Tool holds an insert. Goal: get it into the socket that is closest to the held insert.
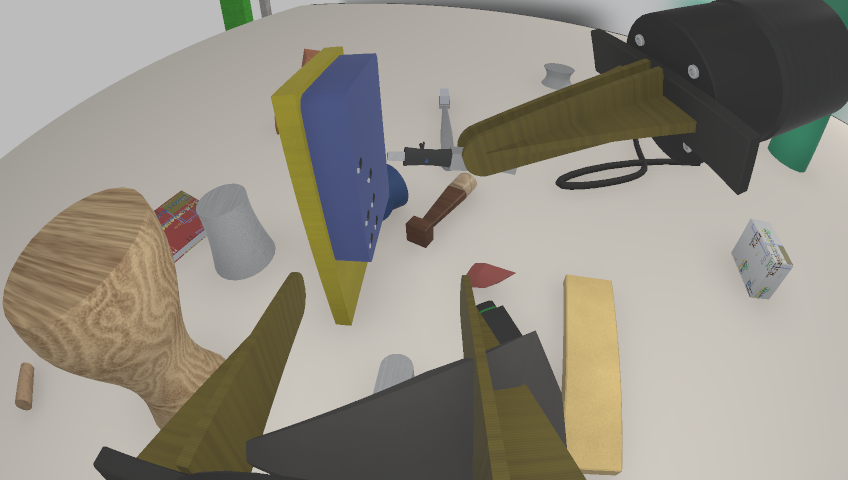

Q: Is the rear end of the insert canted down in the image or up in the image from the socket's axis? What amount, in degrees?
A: Down, 1 deg
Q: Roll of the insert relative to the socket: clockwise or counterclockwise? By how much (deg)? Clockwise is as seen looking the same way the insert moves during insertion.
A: Can't tell exactly from this view: somewhere between 15 deg clockwise and 28 deg counterclockwise. A closer look or another angle would help.
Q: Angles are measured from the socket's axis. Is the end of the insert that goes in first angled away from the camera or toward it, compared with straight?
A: toward
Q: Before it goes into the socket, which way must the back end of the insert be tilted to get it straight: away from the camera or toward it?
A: The back end must be tilted 16° toward the camera.
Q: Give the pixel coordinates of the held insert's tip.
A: x=387, y=155
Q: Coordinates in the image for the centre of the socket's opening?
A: x=360, y=163
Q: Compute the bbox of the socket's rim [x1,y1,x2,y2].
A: [359, 158, 362, 168]
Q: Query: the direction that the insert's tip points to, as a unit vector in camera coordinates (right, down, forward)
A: [-0.98, 0.00, -0.20]
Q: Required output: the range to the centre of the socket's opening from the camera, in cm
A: 14.4 cm
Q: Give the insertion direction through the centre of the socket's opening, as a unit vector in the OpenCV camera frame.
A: [-1.00, -0.04, 0.08]
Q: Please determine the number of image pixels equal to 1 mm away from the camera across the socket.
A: 0.7
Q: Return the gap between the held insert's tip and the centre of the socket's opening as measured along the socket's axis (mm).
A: 11 mm
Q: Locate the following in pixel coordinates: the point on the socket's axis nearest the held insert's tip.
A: x=389, y=163
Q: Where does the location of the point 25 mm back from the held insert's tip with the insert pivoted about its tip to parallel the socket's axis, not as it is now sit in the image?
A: x=459, y=157
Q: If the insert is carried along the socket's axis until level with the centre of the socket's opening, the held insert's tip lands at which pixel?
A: x=357, y=155
